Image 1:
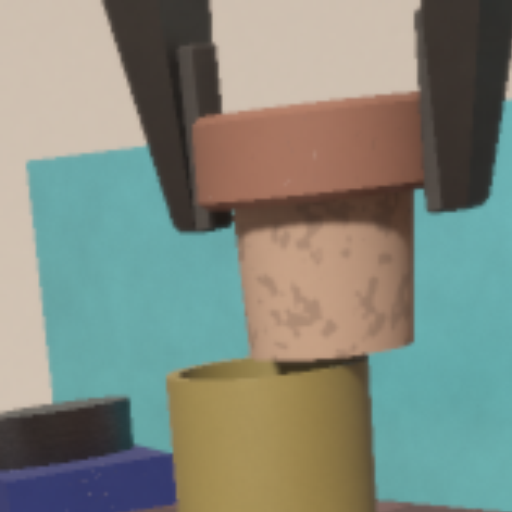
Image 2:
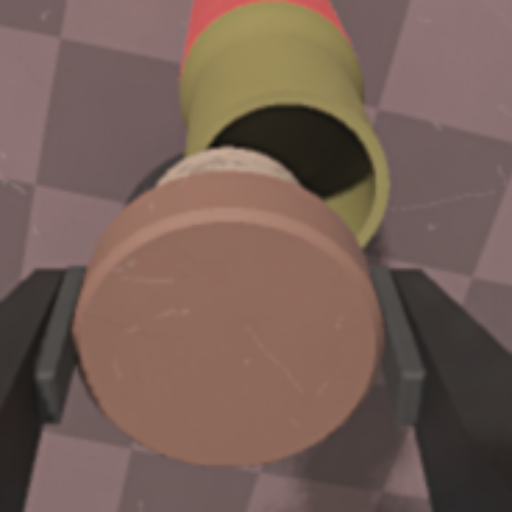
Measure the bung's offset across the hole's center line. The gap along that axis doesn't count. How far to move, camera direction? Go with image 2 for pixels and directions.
4.0 mm toward the camera.

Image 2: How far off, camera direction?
4.0 mm too far from the camera.

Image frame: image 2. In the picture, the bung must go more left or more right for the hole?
More right

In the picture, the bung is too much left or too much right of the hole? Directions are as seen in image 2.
Too much left

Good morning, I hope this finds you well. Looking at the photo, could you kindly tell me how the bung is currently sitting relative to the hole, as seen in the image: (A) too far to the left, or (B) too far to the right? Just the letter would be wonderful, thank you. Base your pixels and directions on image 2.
A
